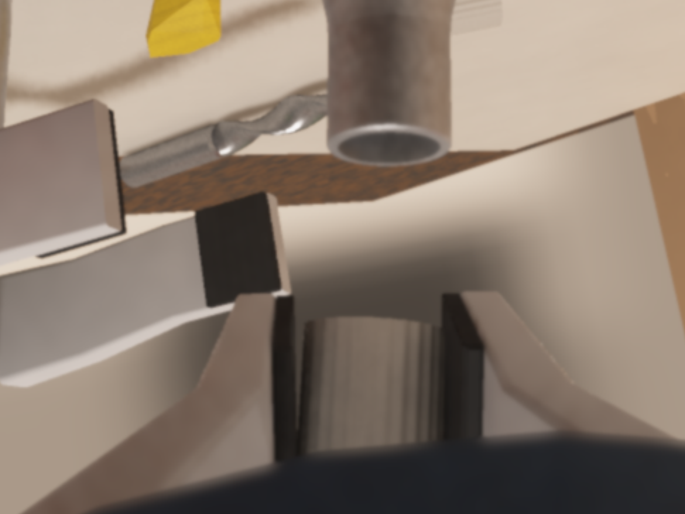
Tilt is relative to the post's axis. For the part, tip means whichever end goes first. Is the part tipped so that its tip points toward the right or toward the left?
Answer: Its tip points toward the right.
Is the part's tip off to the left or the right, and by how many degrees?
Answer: The right, 2°
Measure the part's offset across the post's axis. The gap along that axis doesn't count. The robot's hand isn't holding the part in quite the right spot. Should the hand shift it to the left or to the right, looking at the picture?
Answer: It should shift it to the right.
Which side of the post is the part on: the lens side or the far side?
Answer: the far side
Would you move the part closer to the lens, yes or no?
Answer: Yes
